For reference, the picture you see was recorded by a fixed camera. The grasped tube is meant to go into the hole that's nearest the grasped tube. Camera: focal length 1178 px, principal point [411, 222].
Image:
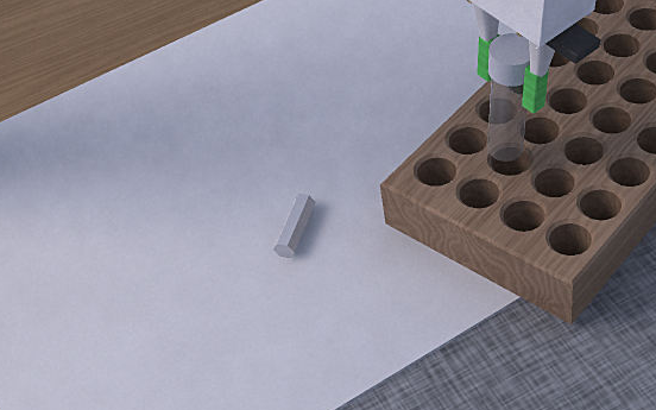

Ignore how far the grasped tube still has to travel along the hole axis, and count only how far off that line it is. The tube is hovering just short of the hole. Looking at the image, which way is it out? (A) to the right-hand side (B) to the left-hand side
B

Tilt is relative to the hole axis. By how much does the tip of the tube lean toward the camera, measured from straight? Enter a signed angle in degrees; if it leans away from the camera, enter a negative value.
-2°

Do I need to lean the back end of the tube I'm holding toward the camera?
No.

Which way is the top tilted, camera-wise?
Toward the camera.

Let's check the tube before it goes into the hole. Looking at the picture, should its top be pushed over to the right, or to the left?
Left

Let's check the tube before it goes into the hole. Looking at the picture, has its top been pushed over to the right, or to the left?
Right

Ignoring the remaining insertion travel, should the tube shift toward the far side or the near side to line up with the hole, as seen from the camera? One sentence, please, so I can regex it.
It should shift toward the far side.
